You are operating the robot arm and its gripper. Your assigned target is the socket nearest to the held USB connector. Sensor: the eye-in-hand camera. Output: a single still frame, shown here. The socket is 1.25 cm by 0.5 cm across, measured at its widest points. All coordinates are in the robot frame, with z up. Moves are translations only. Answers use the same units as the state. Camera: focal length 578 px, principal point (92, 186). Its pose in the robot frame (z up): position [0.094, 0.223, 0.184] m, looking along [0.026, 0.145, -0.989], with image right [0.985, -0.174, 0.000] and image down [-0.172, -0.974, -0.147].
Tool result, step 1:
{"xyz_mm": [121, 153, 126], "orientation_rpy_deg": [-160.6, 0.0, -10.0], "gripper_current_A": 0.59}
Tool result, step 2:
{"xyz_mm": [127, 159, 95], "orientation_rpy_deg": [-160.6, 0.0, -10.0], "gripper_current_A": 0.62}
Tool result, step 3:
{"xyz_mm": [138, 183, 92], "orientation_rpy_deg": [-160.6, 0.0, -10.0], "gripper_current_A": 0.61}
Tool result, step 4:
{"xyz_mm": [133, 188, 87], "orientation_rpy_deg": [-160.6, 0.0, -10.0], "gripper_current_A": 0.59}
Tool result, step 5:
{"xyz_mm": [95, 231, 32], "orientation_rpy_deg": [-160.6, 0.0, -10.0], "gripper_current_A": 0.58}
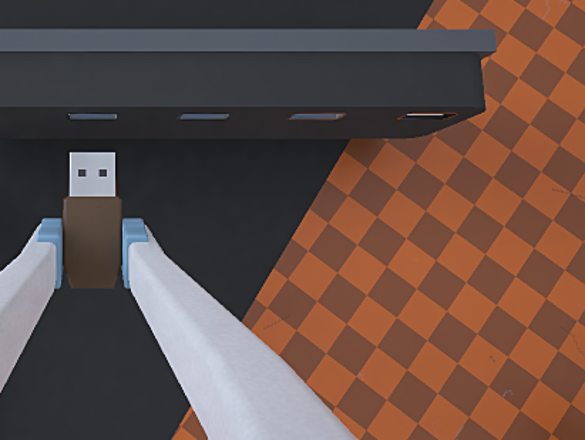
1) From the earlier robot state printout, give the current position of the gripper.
[95, 231, 32]

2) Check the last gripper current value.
0.58 A
